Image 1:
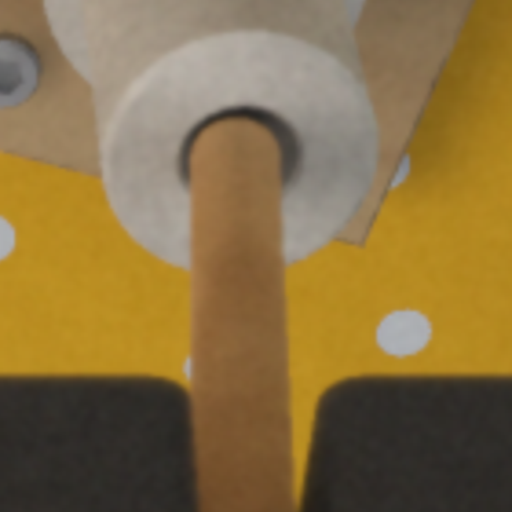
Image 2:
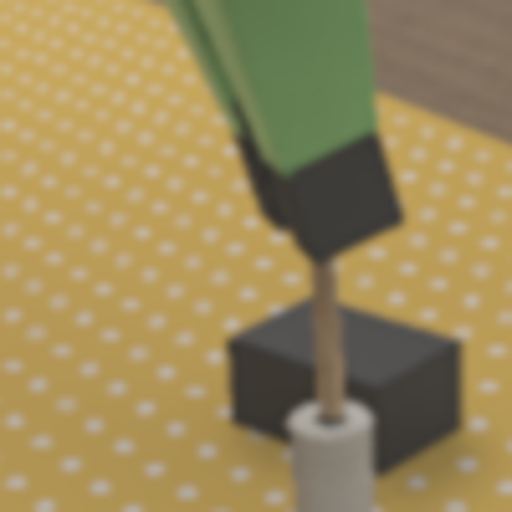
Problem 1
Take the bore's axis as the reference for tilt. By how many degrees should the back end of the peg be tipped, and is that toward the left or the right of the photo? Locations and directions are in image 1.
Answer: 4°, toward the right.

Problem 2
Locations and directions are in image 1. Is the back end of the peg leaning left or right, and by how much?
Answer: Left, 4°
